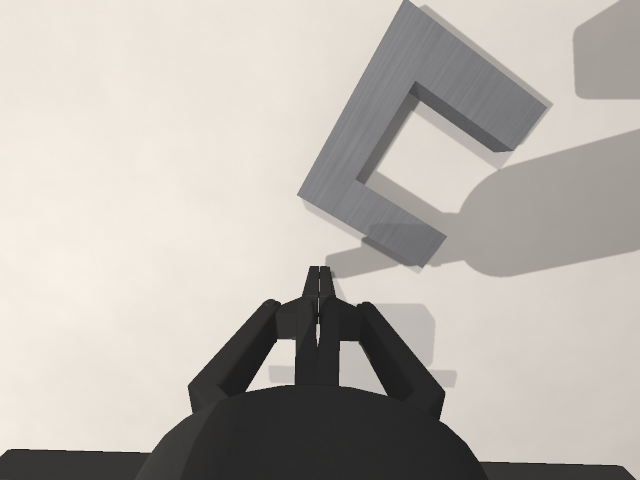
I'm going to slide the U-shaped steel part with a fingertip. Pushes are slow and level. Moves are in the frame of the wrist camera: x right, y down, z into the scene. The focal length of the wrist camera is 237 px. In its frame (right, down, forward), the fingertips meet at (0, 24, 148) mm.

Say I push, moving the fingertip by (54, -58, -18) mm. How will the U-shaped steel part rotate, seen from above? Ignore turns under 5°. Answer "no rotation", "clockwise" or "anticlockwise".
anticlockwise

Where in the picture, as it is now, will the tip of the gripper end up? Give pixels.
(418, 177)

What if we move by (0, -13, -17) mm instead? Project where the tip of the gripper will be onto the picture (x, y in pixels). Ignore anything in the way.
(319, 258)

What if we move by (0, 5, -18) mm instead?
(319, 291)
